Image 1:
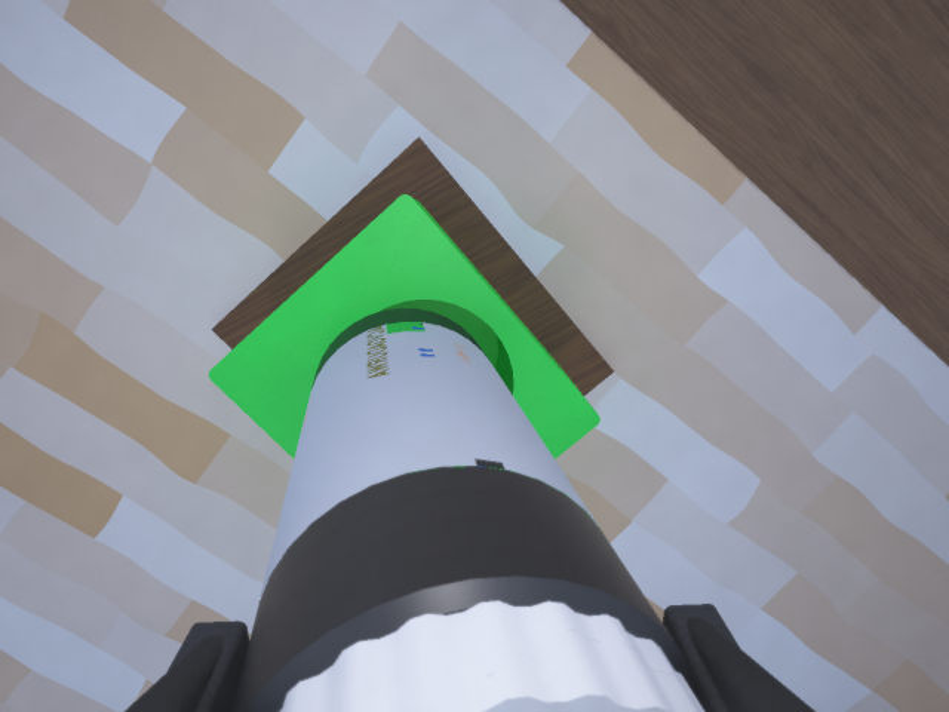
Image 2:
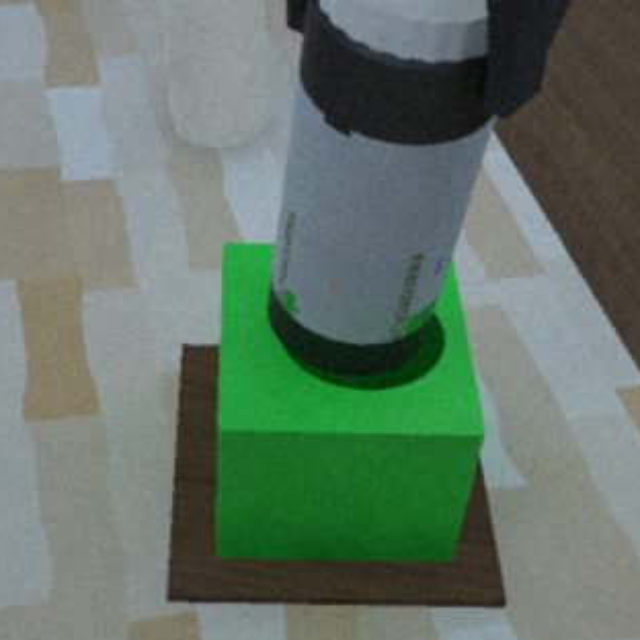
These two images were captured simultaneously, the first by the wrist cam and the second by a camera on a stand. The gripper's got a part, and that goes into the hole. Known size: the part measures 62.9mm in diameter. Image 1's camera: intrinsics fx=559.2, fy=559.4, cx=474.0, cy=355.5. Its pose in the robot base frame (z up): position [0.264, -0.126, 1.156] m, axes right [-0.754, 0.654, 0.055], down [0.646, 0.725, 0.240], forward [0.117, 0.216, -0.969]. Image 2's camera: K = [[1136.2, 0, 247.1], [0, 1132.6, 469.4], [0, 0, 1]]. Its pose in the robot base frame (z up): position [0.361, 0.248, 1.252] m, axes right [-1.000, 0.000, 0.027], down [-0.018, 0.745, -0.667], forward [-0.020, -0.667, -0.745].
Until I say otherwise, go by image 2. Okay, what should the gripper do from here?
Swing the part's back end 4° left and 8° to the far side, pivoting on its leading end. Move the part 6 mm right and 3 mm to the near side. Then slide it straight in.
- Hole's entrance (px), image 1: (425,387)
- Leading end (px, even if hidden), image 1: (404,392)
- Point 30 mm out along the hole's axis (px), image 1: (423,415)
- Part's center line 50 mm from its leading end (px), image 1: (417,460)
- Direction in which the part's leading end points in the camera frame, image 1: [-0.18, -0.31, 0.93]
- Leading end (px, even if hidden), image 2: (347,316)
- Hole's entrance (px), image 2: (362,332)
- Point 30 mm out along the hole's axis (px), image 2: (370,271)
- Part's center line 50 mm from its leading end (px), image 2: (368,221)
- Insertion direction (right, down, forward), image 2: [-0.03, 0.67, 0.74]
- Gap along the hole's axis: 4 mm
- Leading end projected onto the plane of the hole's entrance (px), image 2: (346,324)
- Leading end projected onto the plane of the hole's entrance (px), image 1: (405,389)
